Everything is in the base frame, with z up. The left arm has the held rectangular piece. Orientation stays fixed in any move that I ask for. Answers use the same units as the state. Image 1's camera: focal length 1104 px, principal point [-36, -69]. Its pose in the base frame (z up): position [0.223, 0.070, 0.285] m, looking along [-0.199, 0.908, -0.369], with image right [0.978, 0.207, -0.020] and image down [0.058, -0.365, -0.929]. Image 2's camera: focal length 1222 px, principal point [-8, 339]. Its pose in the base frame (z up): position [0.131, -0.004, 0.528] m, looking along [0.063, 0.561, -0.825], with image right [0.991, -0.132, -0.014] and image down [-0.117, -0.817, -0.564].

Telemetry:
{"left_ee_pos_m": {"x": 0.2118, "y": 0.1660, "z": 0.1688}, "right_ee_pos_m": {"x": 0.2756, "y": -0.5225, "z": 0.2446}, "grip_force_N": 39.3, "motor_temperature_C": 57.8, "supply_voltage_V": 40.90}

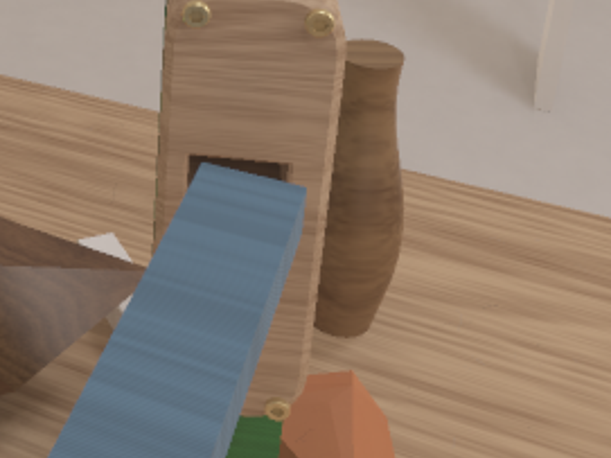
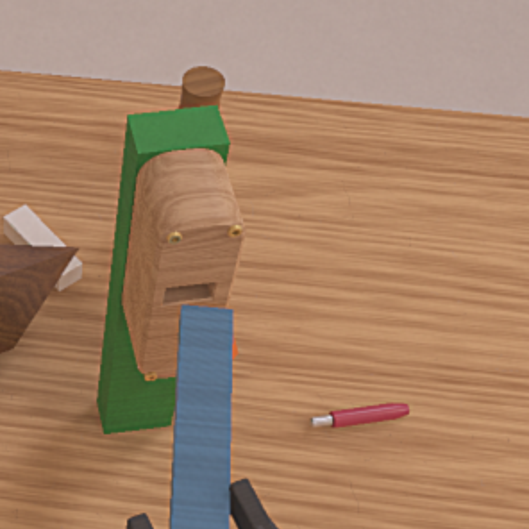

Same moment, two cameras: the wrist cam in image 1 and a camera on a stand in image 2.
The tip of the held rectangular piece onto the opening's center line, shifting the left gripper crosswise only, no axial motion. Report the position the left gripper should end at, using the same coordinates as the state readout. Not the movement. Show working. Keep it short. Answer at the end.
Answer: Now at {"x": 0.2118, "y": 0.1660, "z": 0.1688}
Move by {"x": -0.0019, "y": 0.0000, "z": -0.0077}
x: 0.2118 - 0.0019 = 0.2099
y: 0.1660 + 0.0000 = 0.1660
z: 0.1688 - 0.0077 = 0.1611
=> {"x": 0.2099, "y": 0.1660, "z": 0.1611}
